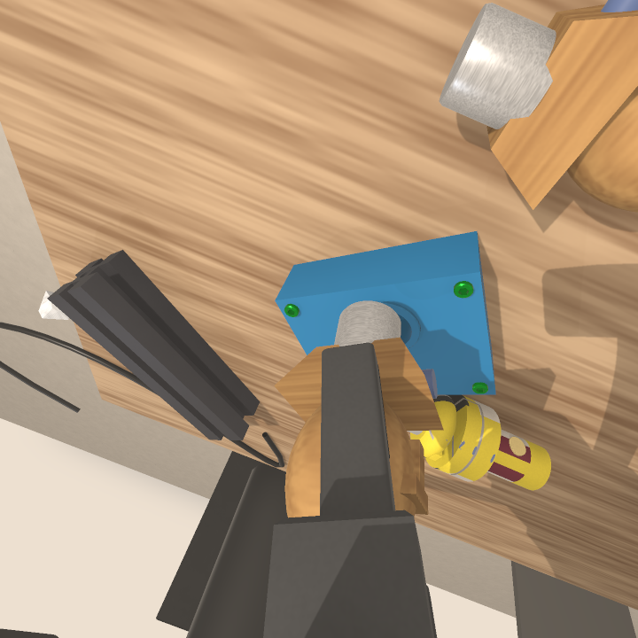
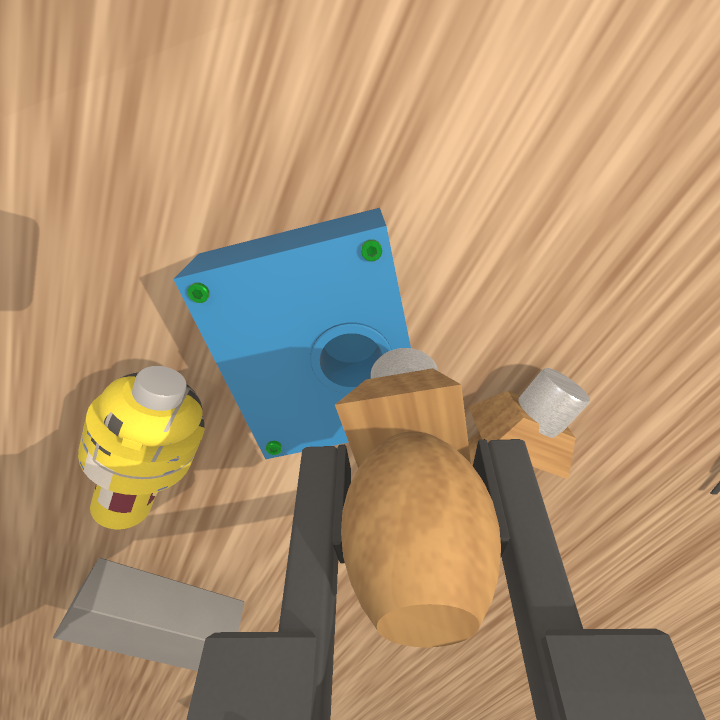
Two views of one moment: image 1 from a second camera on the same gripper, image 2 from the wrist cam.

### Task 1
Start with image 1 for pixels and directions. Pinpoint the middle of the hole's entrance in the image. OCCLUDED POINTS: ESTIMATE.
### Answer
(383, 330)
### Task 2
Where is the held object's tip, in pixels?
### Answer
(369, 321)
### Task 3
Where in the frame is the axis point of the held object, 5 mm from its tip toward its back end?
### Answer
(368, 333)
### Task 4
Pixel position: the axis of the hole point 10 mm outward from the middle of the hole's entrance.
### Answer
(379, 349)
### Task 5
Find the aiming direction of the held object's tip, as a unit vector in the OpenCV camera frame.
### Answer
[0.17, -0.73, 0.66]
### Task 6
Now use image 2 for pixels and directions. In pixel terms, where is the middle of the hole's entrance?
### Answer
(351, 361)
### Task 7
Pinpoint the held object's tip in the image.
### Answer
(404, 374)
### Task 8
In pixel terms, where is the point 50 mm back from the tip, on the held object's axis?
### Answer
(418, 527)
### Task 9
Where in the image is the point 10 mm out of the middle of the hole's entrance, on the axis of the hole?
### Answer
(352, 378)
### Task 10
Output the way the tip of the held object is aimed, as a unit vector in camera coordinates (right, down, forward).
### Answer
[0.02, -0.59, 0.81]
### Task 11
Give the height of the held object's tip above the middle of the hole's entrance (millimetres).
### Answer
11.8 mm
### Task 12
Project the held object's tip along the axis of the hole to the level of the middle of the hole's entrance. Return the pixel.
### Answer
(399, 354)
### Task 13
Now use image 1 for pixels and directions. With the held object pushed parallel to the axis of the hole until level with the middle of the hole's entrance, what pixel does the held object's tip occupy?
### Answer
(375, 298)
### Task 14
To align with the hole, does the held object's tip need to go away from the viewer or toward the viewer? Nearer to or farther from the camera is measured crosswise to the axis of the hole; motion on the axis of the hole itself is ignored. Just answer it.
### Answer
Away
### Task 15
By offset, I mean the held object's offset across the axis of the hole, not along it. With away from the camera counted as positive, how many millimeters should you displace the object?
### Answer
14.9 mm
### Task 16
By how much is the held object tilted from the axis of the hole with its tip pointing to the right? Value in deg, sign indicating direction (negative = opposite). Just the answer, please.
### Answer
-5
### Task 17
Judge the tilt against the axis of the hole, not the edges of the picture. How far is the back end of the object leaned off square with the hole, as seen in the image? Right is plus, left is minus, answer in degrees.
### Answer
5°
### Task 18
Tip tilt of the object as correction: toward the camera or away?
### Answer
As correction, the tip should be tilted 3° away from the camera.
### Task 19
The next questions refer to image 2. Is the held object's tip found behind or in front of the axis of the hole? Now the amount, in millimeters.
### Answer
In front, 0.5 mm
